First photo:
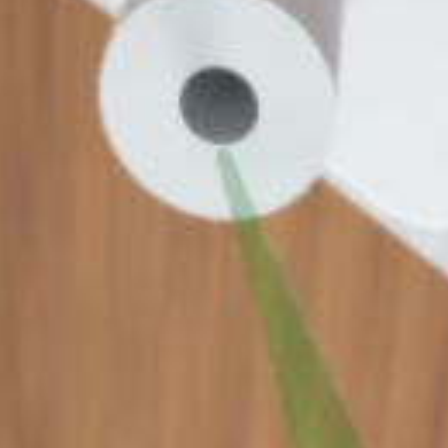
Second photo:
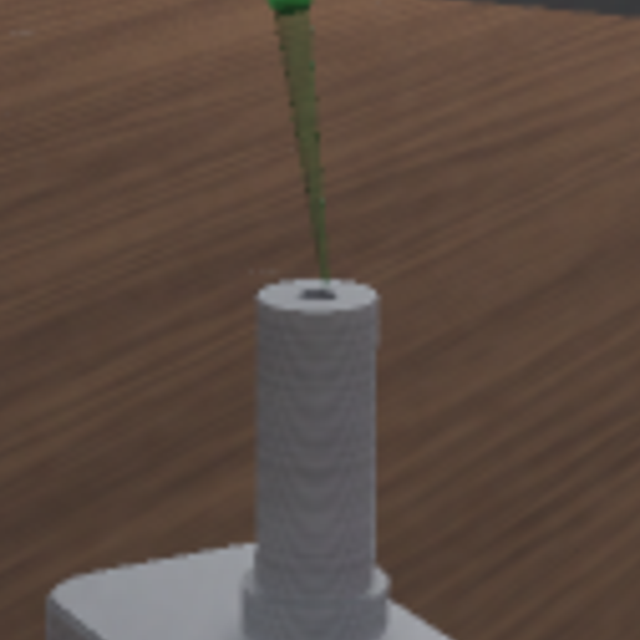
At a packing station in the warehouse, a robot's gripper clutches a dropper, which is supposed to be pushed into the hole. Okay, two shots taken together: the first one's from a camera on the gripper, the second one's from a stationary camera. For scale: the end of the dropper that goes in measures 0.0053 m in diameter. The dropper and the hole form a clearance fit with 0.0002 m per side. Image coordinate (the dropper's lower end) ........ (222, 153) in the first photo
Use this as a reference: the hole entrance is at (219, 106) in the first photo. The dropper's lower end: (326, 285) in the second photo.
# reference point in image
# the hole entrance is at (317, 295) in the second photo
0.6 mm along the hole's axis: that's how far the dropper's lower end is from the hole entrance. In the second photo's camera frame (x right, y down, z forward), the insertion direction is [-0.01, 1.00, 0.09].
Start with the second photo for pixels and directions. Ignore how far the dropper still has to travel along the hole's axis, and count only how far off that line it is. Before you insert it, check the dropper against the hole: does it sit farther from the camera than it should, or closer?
Farther
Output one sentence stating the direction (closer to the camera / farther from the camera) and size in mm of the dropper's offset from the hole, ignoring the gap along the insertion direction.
The dropper is 3.0 mm farther from the camera.
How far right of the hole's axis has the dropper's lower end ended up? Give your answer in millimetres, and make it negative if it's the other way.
1.2
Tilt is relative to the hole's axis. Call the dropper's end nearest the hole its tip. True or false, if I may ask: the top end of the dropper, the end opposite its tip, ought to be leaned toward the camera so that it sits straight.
True
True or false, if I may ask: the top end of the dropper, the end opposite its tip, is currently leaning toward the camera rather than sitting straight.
False
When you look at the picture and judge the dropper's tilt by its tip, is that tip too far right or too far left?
The tip is too far right.
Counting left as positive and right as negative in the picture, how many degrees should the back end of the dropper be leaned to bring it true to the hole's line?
-8°
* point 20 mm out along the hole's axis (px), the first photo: (197, 219)
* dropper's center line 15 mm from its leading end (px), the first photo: (273, 297)
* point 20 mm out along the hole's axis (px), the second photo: (319, 154)
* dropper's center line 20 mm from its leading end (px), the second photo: (308, 146)
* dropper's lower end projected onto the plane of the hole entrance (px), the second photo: (326, 289)
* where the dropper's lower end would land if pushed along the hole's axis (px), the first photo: (222, 150)
